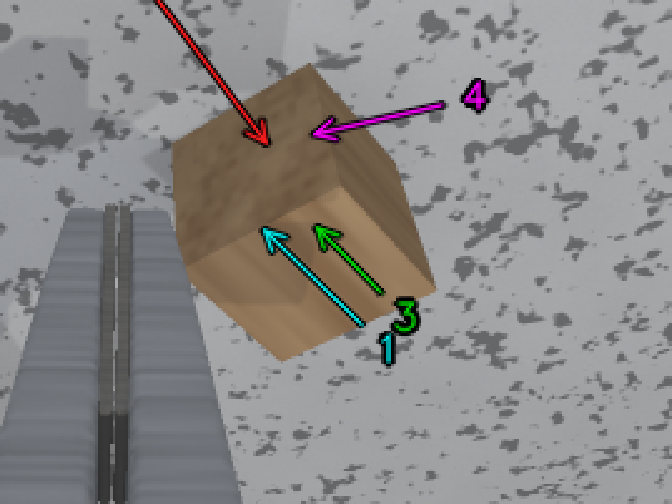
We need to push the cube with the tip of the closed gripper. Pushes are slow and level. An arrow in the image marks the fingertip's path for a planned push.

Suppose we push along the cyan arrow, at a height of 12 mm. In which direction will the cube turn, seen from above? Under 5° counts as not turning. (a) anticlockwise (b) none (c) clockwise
c
